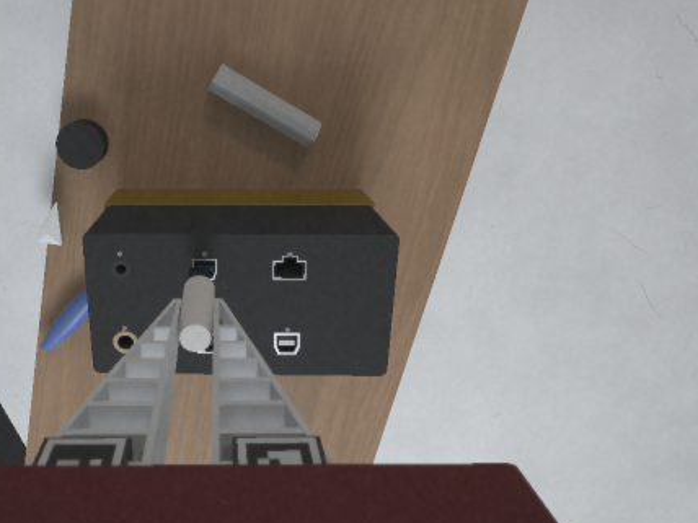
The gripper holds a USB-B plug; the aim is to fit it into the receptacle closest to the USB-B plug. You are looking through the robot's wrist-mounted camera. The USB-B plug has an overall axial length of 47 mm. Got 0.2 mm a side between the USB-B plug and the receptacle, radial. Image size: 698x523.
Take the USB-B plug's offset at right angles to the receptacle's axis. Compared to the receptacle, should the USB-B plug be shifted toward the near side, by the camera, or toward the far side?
Toward the near side, 2 mm.

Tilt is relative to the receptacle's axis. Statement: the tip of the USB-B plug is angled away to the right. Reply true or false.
false

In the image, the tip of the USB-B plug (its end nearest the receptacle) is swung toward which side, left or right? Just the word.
left

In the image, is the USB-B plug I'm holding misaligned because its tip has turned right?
No

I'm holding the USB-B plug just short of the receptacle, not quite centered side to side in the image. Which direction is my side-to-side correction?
Rightward.

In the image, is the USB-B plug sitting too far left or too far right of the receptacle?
Left

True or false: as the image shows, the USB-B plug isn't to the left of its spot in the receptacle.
False
